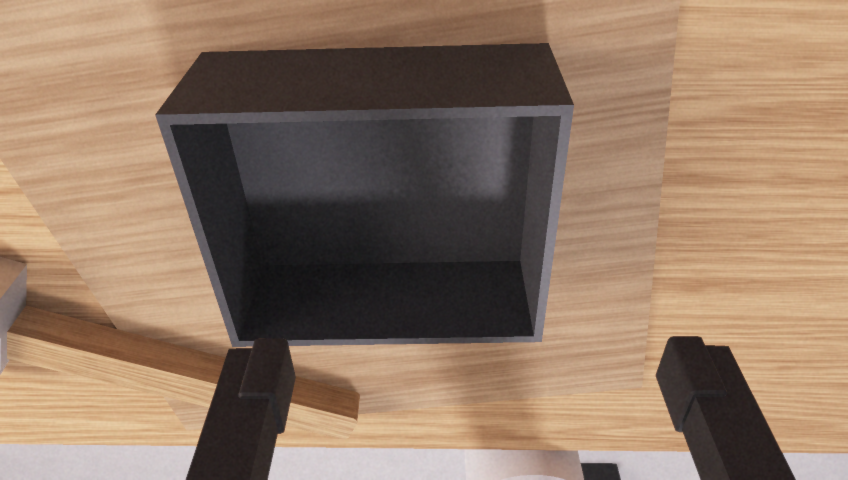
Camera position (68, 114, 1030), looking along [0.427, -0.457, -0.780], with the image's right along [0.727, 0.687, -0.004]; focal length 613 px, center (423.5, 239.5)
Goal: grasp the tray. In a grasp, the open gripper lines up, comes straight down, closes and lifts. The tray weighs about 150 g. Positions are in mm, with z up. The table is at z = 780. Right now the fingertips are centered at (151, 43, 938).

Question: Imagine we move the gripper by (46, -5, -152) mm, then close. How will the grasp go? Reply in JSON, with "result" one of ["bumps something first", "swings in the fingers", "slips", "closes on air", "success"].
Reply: {"result": "success"}
